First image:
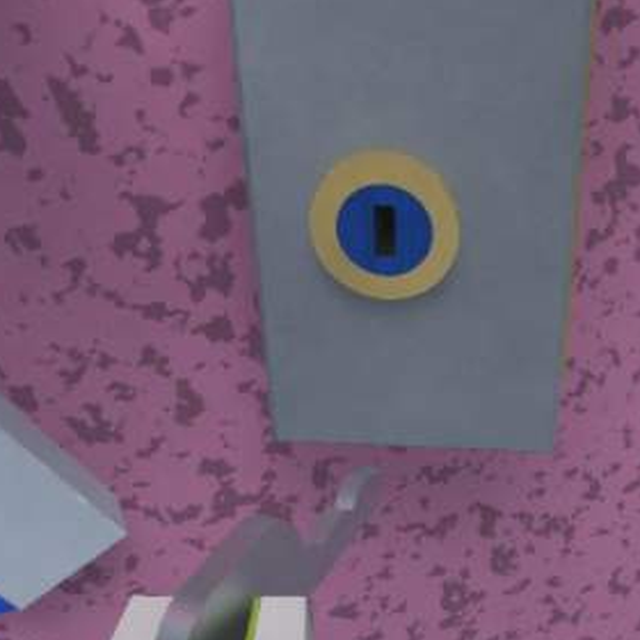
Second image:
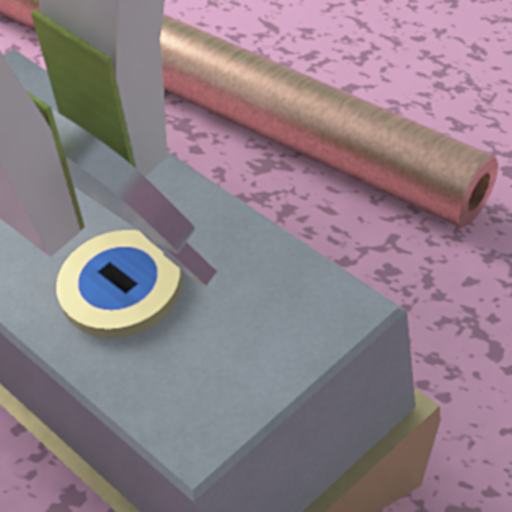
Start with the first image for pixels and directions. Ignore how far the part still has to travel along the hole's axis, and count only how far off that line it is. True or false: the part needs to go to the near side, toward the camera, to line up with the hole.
True
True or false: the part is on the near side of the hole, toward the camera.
False
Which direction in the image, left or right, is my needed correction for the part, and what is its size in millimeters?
Left, 4 mm
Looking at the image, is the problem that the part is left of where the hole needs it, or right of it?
It's right of it.
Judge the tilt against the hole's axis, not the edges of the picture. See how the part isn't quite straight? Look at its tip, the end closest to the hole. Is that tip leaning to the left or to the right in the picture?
Right
